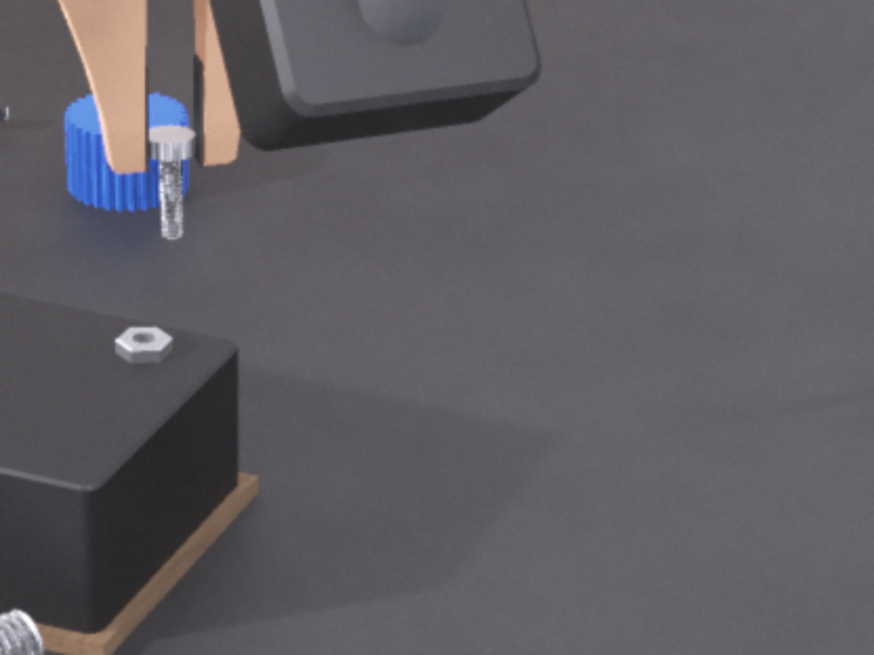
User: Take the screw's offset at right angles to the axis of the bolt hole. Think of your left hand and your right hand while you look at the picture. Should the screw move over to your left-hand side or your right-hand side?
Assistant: It should move over to the left-hand side.
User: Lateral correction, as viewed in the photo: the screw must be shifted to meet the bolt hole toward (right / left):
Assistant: Left
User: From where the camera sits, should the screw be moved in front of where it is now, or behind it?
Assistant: behind
